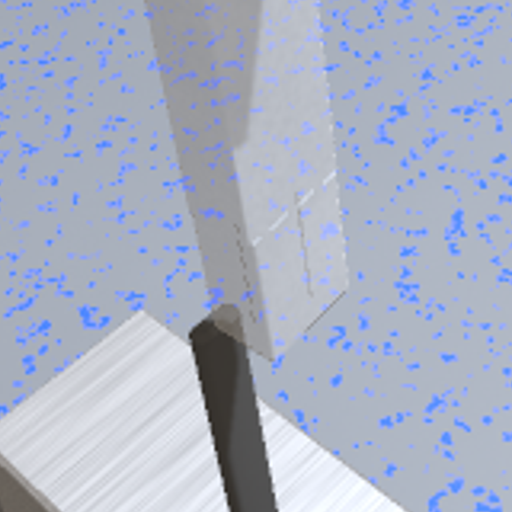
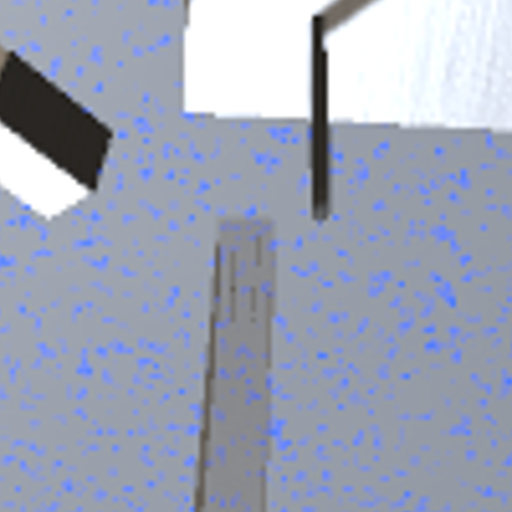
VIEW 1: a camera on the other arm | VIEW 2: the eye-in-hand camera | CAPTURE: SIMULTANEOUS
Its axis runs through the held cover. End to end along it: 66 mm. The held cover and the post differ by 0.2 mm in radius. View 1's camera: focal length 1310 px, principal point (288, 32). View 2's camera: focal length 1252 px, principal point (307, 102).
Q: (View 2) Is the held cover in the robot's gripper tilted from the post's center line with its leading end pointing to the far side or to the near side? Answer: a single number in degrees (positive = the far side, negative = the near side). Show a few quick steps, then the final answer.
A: If it were straight, the held cover would be seen about 40° from end-on
It's seen about 40° from end-on
Its rear end leans 40 - 40 = 0°
Answer: 0
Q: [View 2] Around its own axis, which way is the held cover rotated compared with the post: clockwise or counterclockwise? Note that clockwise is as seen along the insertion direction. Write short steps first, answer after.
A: Across its leading end, its midline runs from (219, 246) to (273, 246)
Matched to the post, that would run from (219, 245) to (273, 248)
So it's rolled about 3° counterclockwise
Answer: counterclockwise
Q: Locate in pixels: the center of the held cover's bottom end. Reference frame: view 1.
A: (282, 308)
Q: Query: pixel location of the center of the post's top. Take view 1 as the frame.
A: (213, 319)
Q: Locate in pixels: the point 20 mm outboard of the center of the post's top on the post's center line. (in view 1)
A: (180, 159)
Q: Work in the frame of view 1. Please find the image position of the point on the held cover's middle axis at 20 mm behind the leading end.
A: (254, 131)
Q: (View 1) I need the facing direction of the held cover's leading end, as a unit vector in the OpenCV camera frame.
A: [0.11, 0.80, 0.59]
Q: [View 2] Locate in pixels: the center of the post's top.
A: (321, 207)
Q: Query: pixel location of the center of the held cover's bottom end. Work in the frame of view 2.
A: (246, 246)
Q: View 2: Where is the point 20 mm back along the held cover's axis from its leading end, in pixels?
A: (240, 361)
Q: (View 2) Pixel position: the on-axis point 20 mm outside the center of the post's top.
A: (323, 313)
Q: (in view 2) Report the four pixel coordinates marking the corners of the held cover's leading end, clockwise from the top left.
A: (218, 214), (273, 215), (273, 277), (220, 276)
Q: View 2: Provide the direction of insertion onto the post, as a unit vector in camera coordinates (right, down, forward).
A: [0.00, -0.55, 0.83]
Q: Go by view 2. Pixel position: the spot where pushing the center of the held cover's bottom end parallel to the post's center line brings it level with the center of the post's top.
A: (248, 208)
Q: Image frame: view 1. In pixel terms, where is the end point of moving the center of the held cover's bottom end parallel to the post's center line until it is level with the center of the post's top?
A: (292, 366)
